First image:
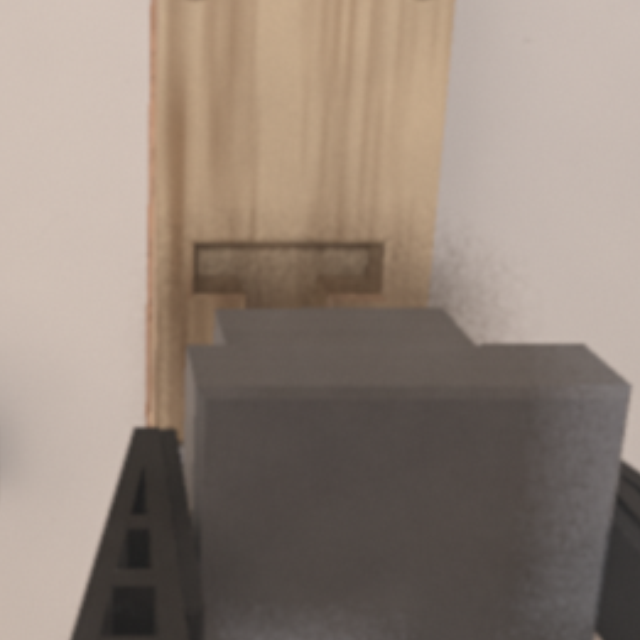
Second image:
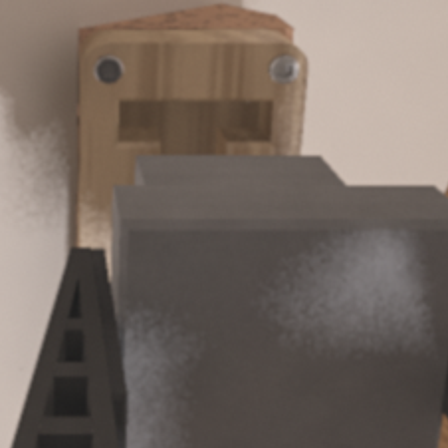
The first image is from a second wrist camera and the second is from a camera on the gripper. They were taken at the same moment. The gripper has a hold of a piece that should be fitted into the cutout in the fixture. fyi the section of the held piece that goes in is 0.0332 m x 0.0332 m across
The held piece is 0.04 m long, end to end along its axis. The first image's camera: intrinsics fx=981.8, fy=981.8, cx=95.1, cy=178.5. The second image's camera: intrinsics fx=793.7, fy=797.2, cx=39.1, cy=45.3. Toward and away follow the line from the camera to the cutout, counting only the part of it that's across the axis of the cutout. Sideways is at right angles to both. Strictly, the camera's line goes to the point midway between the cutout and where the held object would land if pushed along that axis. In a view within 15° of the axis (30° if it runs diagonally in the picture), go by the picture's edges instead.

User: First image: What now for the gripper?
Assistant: It's lined up and straight, so push it straight in.
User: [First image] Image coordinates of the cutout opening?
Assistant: (286, 333)
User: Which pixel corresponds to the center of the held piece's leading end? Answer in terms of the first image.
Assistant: (320, 408)
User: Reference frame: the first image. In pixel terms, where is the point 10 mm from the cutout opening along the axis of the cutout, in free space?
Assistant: (297, 357)
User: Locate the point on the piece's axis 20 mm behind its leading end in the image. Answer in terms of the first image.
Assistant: (354, 482)
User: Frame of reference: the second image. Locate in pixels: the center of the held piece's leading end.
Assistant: (221, 236)
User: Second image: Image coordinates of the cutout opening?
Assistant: (193, 174)
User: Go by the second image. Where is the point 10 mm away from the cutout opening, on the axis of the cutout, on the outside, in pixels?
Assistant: (202, 193)
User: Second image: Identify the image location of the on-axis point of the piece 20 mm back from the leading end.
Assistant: (248, 296)
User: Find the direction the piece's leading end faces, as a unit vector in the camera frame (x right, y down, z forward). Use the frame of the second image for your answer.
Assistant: [0.00, -0.25, 0.97]
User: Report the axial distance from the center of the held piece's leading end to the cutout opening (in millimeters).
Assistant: 28
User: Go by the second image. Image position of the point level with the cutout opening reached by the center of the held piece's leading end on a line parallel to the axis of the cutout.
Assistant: (193, 174)
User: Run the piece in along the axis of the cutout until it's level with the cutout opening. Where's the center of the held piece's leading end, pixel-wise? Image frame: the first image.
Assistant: (286, 333)
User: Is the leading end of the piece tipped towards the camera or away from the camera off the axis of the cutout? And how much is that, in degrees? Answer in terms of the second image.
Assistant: 0°
